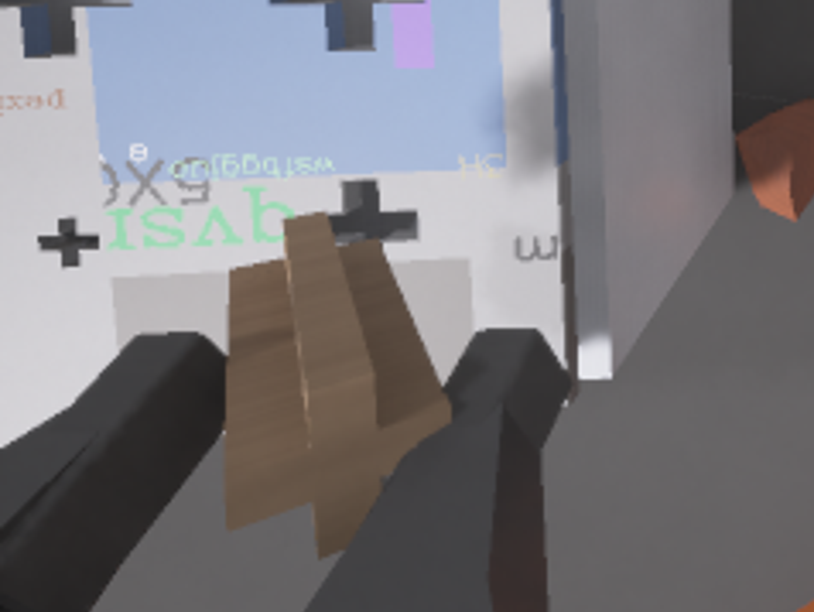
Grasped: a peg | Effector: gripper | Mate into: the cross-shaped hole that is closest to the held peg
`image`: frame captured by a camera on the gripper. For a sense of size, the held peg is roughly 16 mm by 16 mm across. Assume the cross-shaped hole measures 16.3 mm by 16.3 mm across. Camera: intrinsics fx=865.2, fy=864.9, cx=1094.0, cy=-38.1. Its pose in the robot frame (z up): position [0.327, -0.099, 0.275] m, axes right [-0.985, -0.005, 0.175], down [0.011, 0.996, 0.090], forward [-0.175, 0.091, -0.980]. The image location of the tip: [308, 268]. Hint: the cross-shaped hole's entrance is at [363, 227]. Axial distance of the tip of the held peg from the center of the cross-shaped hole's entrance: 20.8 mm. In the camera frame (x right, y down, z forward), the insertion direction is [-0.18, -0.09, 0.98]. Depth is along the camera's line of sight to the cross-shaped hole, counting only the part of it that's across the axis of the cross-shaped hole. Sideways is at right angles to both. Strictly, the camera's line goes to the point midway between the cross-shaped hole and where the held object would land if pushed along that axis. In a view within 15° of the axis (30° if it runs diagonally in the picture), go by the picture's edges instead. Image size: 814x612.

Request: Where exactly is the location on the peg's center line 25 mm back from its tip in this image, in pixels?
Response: [319, 325]
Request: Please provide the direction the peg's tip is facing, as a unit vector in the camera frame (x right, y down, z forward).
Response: [-0.70, -0.04, 0.71]
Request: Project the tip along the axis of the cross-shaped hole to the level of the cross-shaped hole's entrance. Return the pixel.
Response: [396, 214]
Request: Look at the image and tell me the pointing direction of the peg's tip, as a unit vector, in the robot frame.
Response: [0.57, 0.03, -0.82]
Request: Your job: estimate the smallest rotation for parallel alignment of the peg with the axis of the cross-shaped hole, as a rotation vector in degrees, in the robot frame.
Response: [-2, 35, 0]
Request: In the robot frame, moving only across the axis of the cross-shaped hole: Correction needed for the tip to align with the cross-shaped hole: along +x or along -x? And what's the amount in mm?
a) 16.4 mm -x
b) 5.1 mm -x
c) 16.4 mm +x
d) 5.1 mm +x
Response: d
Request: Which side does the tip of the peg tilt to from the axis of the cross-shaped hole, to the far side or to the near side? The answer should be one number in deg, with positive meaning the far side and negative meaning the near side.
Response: 31
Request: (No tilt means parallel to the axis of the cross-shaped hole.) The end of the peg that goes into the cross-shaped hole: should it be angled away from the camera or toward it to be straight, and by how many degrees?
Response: Toward the camera, 31°
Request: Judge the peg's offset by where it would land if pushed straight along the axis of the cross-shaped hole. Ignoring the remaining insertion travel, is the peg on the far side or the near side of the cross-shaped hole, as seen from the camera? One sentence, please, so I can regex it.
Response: It is on the near side.
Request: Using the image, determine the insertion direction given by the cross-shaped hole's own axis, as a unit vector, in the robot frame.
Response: [0.00, 0.00, -1.00]
